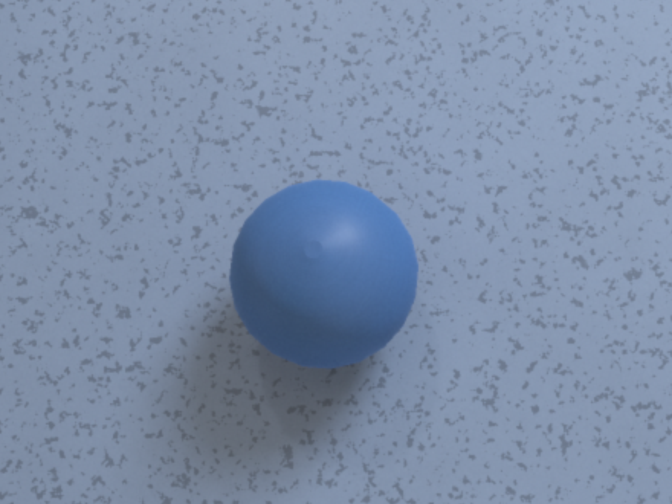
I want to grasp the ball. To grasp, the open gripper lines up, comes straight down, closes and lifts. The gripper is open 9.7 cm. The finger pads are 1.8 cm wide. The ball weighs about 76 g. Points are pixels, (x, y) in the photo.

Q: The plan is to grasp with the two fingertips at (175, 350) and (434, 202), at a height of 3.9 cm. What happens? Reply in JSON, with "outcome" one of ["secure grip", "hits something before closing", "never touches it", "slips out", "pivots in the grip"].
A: {"outcome": "secure grip"}
